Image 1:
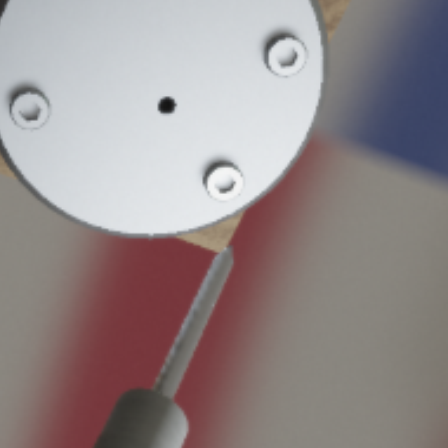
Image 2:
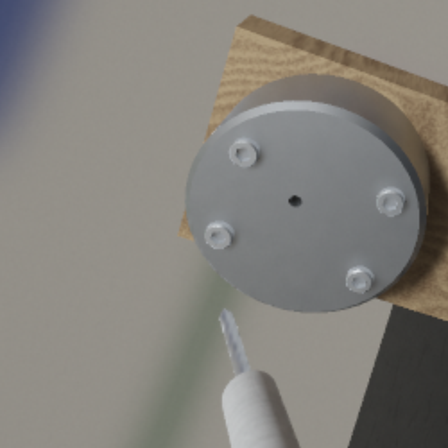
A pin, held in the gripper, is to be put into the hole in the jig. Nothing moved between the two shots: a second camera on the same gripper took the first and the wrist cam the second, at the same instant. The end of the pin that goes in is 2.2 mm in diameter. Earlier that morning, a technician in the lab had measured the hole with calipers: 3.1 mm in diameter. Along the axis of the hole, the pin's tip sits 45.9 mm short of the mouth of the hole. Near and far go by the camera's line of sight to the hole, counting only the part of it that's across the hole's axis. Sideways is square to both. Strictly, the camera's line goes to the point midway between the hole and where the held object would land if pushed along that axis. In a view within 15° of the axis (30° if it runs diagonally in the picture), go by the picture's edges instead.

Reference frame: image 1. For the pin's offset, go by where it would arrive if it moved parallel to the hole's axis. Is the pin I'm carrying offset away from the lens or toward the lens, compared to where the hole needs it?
It's offset away from the lens.
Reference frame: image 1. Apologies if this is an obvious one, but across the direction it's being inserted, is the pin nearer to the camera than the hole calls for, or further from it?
further
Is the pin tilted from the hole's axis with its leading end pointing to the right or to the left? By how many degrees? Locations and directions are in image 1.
Right, 28°
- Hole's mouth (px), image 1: (166, 105)
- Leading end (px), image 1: (230, 245)
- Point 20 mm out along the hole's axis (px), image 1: (185, 143)
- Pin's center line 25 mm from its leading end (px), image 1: (165, 387)
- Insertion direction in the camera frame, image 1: [-0.01, -0.35, 0.94]
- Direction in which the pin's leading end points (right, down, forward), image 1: [0.41, -0.50, 0.76]
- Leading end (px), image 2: (224, 309)
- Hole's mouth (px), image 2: (295, 201)
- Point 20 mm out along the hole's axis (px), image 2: (273, 248)
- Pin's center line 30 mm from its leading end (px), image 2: (251, 399)
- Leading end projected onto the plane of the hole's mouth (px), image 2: (287, 184)
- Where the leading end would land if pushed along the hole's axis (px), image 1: (174, 131)
